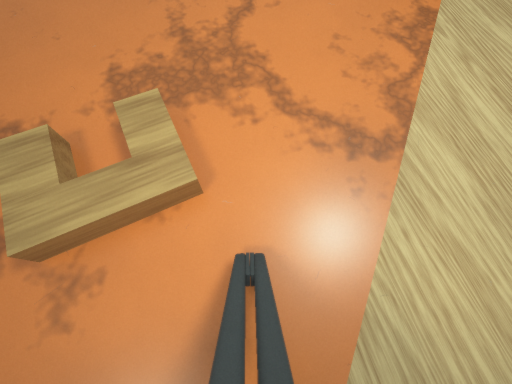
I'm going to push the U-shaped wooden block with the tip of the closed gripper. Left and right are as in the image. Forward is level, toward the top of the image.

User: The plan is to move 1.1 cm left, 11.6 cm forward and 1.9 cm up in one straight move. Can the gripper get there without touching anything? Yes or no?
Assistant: Yes

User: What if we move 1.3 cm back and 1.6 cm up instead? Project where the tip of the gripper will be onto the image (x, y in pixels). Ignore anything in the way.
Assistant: (249, 281)
